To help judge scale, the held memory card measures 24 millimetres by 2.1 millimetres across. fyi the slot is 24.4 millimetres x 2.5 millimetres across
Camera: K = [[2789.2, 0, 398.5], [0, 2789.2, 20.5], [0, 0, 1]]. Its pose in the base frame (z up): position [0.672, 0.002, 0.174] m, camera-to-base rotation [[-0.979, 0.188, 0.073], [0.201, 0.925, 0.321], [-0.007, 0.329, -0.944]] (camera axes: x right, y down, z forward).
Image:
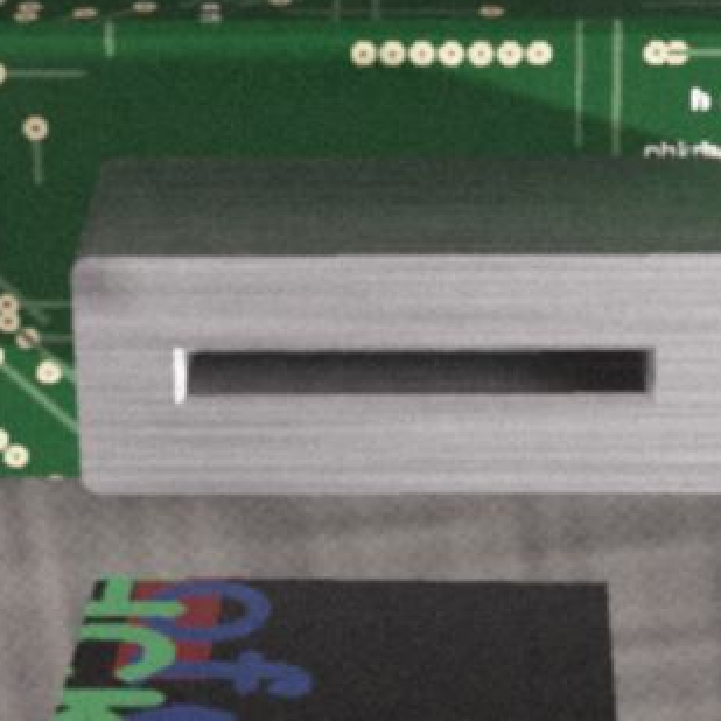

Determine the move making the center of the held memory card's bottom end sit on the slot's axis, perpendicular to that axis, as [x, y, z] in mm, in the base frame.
[-3.5, -2.3, 0.0]

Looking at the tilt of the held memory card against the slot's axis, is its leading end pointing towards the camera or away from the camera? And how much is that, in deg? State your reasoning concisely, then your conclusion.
If it were straight, the held memory card would be seen about 31° from end-on
It's seen about 28° from end-on
Its tail end leans 31 - 28 = 3° towards the camera, so its leading end points away from the camera
=> Away, 3 degrees

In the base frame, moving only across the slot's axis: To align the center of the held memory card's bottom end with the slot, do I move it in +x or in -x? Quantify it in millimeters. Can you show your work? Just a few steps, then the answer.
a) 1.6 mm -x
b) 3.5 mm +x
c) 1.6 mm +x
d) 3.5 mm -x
Move right ≈ 2.9 mm, along [-0.97, 0.22, 0.00]
Move away from the camera ≈ -3.0 mm, along [0.22, 0.97, 0.00]
x: 2.9 × -0.97 + -3.0 × 0.22 = -3.5 mm
=> d

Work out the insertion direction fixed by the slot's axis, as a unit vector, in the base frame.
[0.00, 0.00, -1.00]

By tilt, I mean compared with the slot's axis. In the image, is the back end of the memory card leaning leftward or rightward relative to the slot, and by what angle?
Leftward, 2°

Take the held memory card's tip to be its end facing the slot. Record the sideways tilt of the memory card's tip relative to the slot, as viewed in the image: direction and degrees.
Right, 2°

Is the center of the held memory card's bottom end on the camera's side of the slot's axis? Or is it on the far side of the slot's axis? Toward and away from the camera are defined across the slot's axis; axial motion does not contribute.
Far side
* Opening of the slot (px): x=415, y=376
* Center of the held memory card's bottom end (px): x=351, y=597
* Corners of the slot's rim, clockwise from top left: x=182, y=355, x=648, y=353, x=647, y=397, x=184, y=398
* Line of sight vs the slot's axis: 26 degrees
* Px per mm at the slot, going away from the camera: 17.1
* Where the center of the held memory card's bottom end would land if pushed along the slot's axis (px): x=359, y=425
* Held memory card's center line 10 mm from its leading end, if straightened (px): x=346, y=717
